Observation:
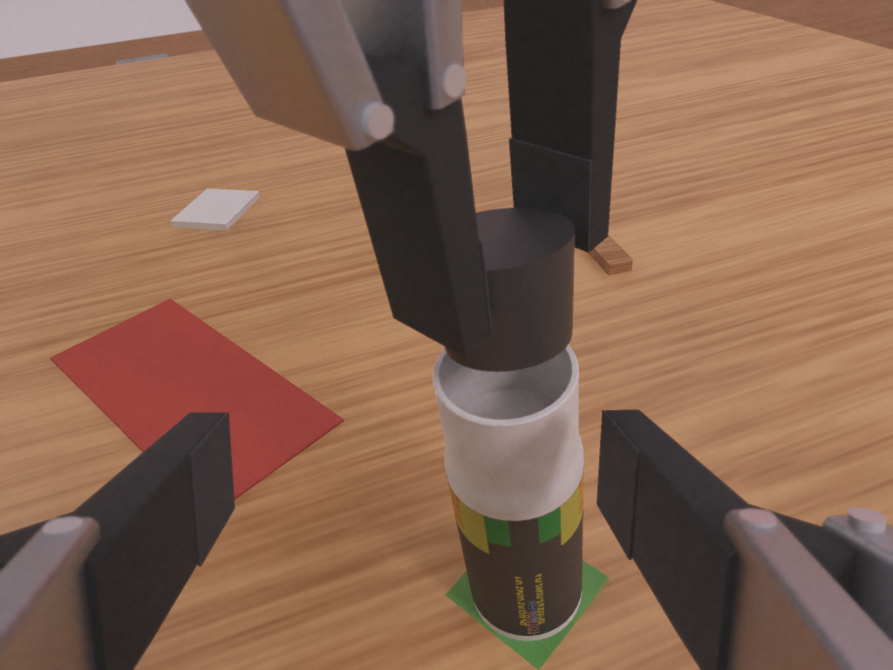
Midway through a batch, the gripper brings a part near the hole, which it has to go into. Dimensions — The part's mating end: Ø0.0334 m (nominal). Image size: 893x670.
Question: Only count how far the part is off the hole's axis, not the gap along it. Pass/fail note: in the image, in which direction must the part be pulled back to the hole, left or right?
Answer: Left
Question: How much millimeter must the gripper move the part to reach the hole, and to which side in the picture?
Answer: 1.5 mm to the left
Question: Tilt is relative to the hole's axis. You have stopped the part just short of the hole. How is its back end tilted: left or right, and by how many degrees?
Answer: Left, 2°
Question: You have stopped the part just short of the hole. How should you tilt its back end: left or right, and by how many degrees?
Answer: Right, 2°
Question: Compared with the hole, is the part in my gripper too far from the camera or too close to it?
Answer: It's too close to the camera.
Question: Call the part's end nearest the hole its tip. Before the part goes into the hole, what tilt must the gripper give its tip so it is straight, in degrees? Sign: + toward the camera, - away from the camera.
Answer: -12°
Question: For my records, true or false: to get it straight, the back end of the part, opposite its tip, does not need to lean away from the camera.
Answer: True
